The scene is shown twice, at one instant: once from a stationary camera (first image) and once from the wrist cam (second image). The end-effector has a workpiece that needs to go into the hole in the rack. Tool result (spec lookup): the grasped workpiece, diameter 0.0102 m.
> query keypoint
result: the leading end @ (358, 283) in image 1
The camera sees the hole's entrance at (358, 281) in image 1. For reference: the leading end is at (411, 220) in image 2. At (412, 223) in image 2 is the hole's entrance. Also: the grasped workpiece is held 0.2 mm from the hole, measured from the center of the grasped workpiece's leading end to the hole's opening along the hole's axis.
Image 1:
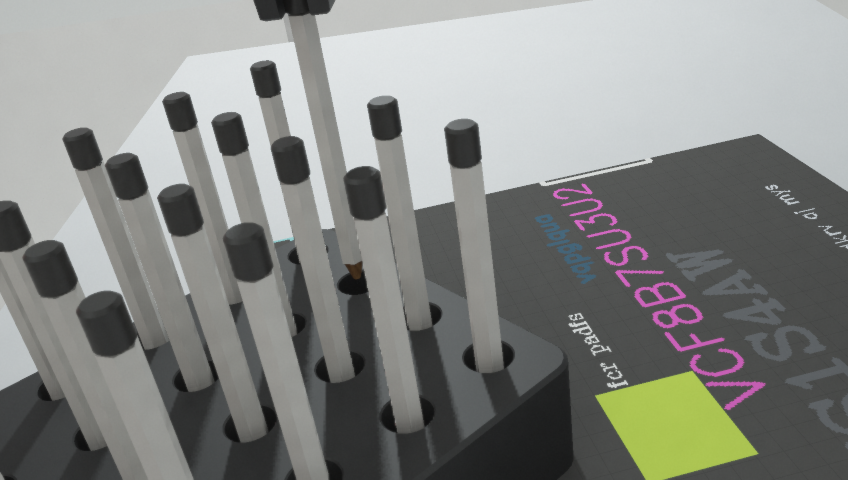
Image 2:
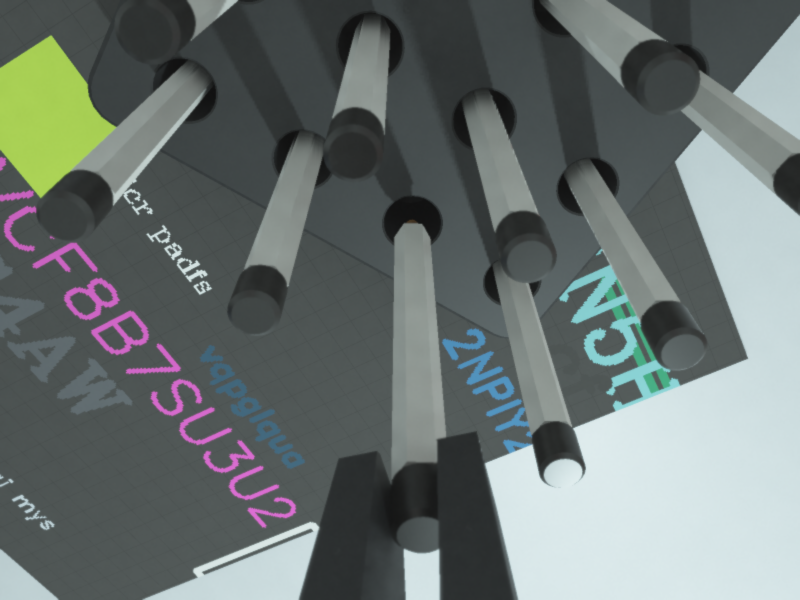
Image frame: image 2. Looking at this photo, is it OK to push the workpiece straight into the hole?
Yes. It's lined up and straight, so slide it straight in.
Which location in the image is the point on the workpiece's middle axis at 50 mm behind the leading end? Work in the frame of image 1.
(335, 174)
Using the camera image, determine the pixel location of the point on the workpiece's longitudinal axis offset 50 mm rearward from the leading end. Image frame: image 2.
(414, 303)
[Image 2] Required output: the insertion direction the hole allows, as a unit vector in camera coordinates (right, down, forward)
[0.00, -0.51, 0.86]
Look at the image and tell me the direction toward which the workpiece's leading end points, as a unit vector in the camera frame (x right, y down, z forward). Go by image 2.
[0.00, -0.50, 0.86]
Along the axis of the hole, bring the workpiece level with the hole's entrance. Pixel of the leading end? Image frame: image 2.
(411, 220)
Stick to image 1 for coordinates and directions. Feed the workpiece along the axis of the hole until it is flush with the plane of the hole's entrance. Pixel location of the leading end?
(358, 283)
